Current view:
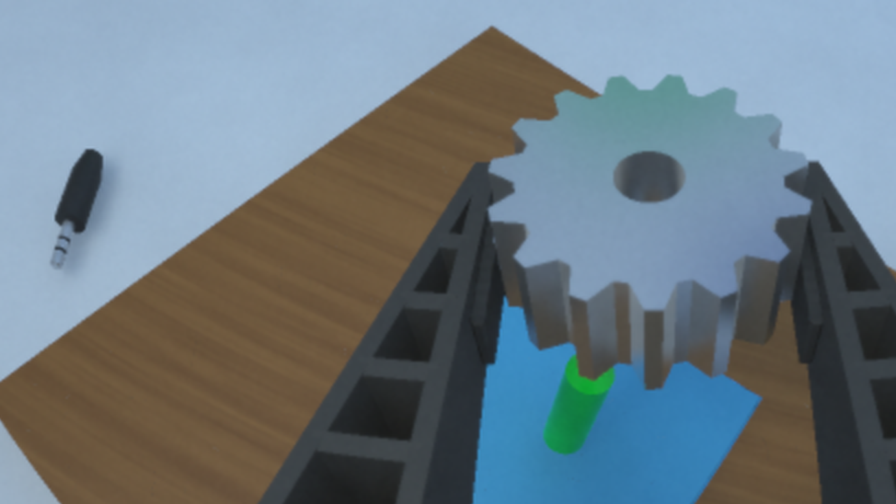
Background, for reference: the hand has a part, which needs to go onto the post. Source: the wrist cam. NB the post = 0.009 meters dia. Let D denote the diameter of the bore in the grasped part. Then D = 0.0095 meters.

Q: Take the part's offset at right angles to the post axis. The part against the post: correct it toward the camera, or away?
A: toward the camera

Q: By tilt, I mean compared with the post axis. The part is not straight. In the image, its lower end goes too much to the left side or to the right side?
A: right

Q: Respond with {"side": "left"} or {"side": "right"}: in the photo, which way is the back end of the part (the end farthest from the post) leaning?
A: {"side": "left"}

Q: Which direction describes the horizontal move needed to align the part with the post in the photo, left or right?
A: Left
